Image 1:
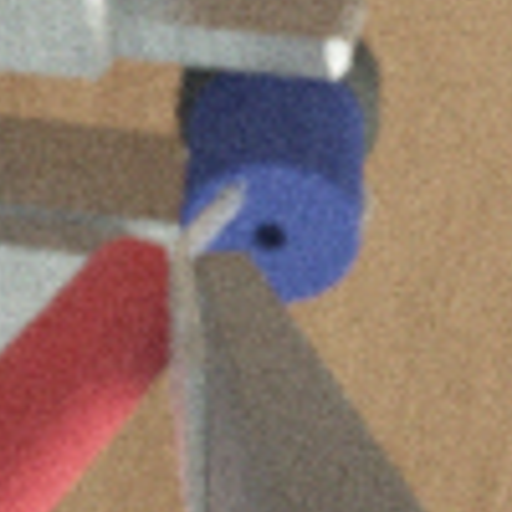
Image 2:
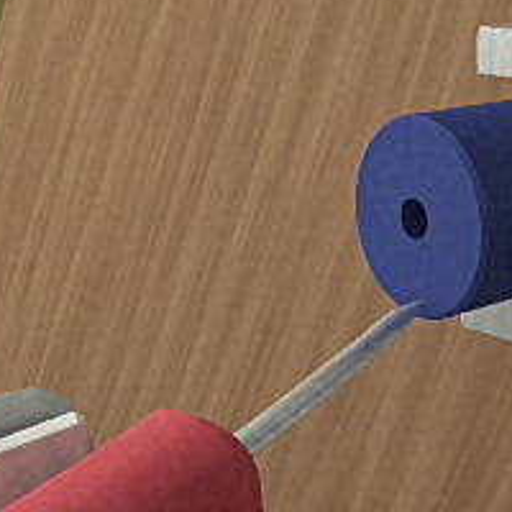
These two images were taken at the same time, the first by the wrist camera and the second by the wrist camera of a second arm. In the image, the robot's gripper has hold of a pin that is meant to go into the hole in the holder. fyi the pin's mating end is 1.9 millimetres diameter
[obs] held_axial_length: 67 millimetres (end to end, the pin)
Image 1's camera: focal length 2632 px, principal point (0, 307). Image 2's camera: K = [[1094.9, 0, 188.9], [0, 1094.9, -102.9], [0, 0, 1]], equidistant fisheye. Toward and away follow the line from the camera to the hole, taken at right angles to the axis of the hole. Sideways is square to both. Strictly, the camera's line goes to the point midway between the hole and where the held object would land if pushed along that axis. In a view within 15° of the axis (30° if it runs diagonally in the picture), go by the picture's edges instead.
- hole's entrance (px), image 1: (269, 237)
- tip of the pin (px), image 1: (243, 182)
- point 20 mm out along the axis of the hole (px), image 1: (258, 391)
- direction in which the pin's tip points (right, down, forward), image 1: [0.41, -0.41, 0.81]
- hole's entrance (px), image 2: (413, 219)
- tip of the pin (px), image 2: (423, 301)
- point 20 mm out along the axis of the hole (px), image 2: (167, 264)
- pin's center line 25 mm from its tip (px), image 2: (179, 493)
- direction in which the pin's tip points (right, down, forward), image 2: [0.70, -0.23, 0.67]
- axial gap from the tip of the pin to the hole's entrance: 0.2 mm
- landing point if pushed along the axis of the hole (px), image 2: (425, 300)
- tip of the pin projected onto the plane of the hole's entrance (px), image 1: (243, 181)
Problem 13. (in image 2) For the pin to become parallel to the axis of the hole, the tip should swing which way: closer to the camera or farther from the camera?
closer
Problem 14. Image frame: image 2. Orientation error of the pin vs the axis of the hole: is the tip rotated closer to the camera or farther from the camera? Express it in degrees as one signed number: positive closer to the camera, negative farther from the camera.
-9.5
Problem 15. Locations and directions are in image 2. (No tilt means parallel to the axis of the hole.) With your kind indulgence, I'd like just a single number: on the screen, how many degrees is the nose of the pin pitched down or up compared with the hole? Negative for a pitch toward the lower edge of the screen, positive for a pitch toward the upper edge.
+18.8°
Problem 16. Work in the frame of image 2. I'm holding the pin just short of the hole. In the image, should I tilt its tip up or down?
Down
